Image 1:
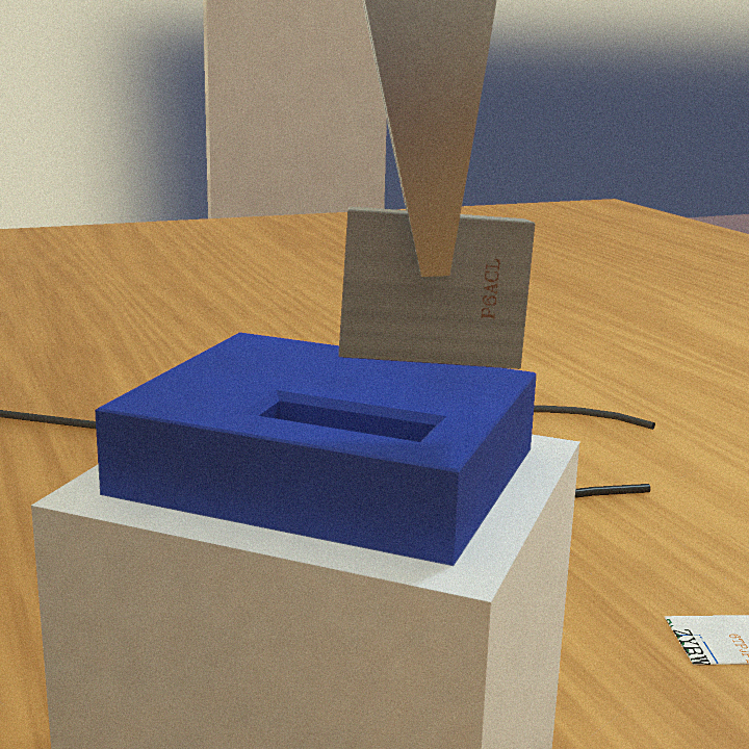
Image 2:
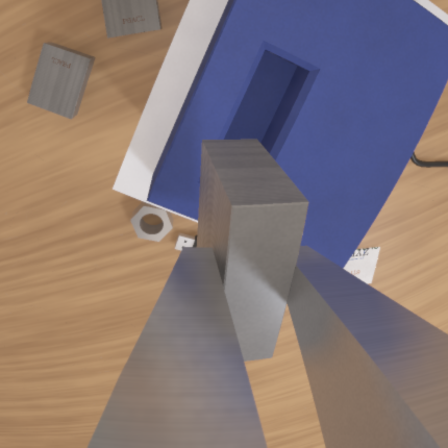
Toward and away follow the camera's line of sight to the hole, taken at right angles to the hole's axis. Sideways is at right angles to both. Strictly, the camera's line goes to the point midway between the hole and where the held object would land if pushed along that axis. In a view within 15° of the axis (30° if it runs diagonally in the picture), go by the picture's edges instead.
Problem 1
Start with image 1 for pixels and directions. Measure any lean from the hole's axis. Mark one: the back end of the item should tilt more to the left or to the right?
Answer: left

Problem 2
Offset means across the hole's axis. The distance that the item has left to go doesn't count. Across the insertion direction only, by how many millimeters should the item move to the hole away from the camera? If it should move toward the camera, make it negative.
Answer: +10.0 mm

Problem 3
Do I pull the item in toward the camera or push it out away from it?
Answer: Push it out away from the camera, 10.0 mm.

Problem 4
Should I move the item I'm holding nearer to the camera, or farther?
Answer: I should move it farther.

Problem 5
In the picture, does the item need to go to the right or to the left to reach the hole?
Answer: It needs to go to the left.

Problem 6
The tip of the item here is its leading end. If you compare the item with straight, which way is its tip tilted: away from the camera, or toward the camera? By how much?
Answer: Toward the camera, 7.0 degrees

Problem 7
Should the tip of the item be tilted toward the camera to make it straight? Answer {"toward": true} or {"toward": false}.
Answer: {"toward": false}
